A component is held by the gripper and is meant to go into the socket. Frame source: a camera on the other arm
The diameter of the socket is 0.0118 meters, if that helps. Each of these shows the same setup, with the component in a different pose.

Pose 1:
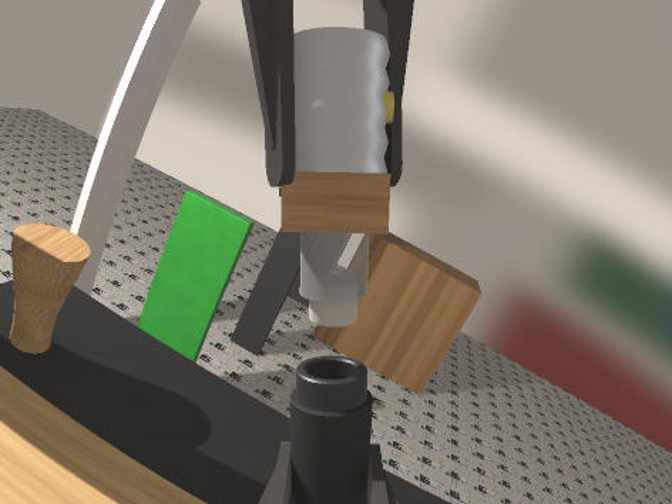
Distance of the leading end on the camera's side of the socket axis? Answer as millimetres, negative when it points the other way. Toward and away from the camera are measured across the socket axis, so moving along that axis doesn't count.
0.0

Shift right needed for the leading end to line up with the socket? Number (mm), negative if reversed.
0.0

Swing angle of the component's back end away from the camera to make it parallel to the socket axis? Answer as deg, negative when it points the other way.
0
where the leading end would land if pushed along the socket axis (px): [331, 368]
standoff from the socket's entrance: 11.4 mm

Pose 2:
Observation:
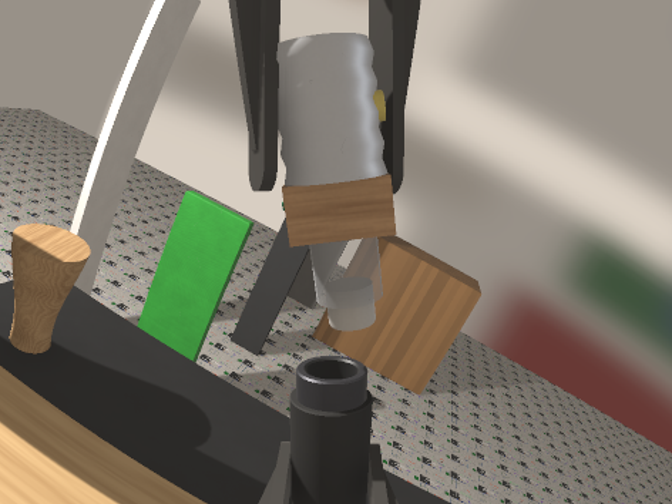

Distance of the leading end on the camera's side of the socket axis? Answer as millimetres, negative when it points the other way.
-1.5

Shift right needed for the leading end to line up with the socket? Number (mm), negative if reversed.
-4.3

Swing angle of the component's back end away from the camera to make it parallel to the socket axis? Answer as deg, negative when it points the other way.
4
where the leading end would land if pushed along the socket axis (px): [351, 366]
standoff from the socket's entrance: 10.5 mm
